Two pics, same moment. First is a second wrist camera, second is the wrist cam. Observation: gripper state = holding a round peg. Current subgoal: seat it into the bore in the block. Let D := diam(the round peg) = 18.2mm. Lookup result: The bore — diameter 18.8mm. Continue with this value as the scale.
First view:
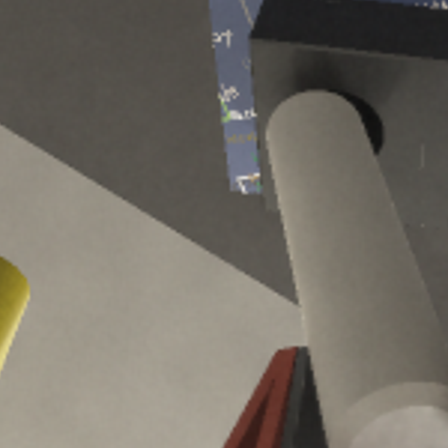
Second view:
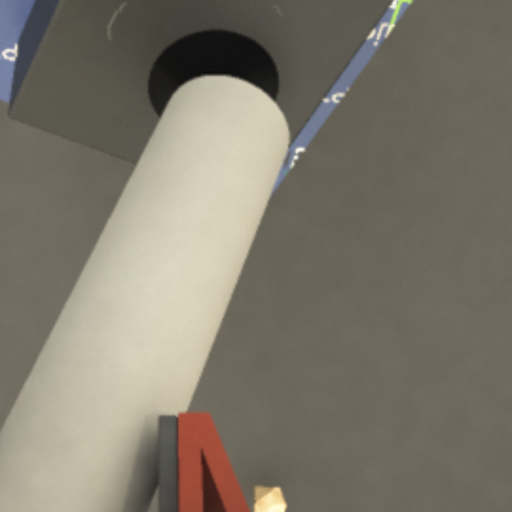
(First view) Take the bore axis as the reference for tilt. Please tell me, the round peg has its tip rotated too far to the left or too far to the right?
Too far to the left.

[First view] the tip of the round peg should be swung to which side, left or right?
right

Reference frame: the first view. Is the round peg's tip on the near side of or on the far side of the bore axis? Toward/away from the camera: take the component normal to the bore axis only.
Near side

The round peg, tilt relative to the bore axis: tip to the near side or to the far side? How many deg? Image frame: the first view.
Far side, 11°
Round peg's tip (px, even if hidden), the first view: [314, 130]
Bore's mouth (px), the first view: [336, 131]
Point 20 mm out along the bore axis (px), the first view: [321, 197]
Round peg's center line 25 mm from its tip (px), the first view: [334, 200]
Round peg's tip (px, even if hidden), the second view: [230, 121]
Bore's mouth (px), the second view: [213, 87]
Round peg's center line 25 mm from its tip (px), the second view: [178, 238]
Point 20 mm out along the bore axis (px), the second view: [218, 180]
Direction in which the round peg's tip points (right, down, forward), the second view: [0.31, -0.74, 0.59]
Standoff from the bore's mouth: 3 mm
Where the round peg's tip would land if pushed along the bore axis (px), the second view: [229, 107]
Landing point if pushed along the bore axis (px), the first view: [316, 120]
